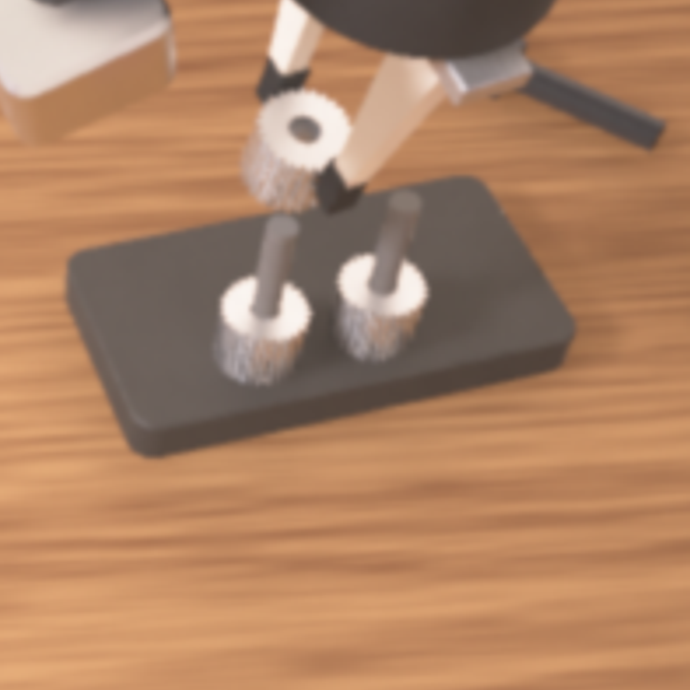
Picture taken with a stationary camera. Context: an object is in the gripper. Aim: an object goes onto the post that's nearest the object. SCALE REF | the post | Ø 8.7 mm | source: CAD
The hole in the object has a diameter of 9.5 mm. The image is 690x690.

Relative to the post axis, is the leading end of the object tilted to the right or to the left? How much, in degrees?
left, 8.6°
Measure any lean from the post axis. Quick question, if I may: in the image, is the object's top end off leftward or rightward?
It is off 8.6° rightward.
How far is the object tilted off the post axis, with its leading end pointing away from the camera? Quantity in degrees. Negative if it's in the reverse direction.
10.4
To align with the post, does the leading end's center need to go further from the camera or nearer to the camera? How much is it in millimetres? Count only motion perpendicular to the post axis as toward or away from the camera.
nearer, 5 mm
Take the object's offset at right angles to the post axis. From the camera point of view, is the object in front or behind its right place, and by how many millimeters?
Behind, 5 mm
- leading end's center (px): [285, 173]
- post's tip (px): [282, 226]
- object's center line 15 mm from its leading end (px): [300, 139]
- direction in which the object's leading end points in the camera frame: [-0.11, 0.39, 0.91]
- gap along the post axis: 14 mm
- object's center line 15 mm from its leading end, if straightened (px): [294, 130]
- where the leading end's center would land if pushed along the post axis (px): [277, 212]
